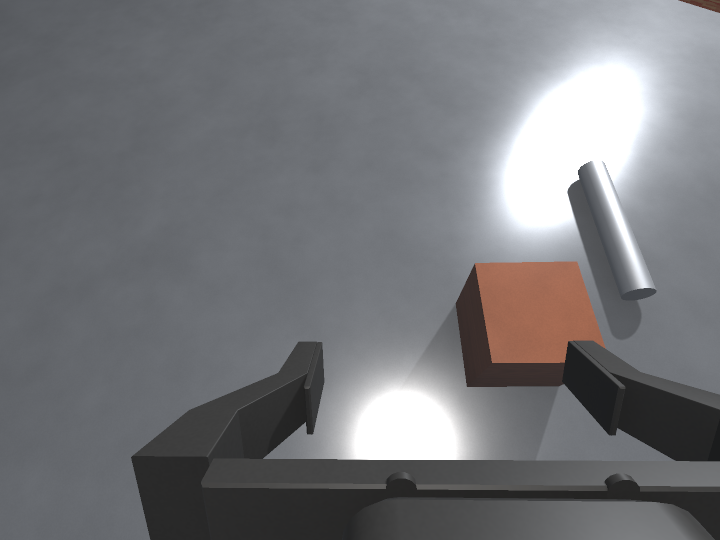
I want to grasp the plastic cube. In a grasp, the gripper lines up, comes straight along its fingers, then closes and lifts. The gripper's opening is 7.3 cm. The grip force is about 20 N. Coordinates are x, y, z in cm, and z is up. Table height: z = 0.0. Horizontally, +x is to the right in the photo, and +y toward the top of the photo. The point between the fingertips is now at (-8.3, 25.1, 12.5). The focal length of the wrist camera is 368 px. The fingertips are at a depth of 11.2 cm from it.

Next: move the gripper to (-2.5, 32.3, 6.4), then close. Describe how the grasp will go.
The fingers miss it, and close on air.

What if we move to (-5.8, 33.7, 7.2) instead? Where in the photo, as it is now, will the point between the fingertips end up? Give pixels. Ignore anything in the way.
(456, 228)

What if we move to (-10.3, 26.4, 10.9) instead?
(377, 336)

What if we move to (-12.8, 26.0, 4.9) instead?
(325, 382)

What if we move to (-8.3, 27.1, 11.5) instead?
(432, 312)

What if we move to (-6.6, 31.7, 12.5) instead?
(468, 191)

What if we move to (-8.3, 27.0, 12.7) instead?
(437, 301)

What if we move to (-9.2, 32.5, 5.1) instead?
(393, 267)
